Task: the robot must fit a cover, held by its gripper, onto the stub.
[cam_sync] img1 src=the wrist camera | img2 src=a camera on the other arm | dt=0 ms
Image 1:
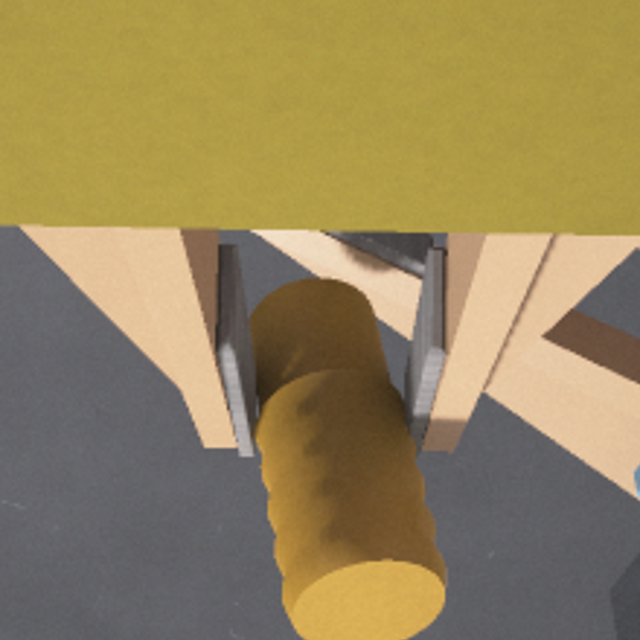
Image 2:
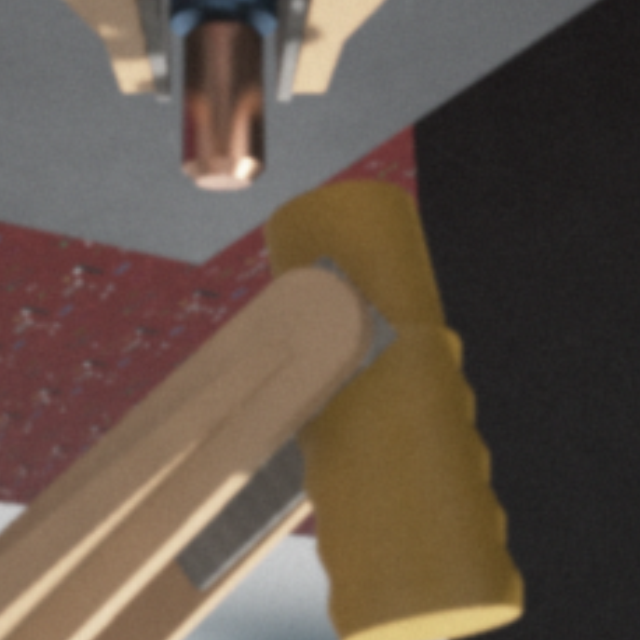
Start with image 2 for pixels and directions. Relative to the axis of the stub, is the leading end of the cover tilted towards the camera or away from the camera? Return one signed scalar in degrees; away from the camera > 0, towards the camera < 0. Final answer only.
14
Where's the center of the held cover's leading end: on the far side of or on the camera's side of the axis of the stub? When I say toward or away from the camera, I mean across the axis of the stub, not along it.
camera's side
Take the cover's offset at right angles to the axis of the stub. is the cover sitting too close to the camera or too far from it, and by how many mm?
too close to the camera, 19 mm
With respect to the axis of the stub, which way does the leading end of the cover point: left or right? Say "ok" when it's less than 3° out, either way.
left
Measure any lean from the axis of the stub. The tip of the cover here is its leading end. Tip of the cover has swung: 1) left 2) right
1
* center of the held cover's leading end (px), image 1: (310, 326)
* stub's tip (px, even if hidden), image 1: (212, 150)
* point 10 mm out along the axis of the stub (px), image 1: (206, 183)
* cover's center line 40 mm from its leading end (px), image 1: (361, 570)
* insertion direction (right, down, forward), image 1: [0.02, -0.67, 0.74]
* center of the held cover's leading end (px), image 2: (338, 217)
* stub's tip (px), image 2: (223, 182)
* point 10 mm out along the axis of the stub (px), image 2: (223, 259)
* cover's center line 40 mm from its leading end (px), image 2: (418, 574)
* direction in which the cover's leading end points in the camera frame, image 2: [-0.16, -0.88, 0.44]
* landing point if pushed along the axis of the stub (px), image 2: (336, 139)
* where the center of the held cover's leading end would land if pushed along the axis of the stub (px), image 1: (312, 293)
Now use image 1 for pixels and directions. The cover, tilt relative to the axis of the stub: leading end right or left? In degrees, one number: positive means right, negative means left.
-11
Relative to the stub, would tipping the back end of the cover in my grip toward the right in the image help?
No
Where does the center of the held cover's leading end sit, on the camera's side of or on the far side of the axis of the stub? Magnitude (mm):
far side, 18 mm
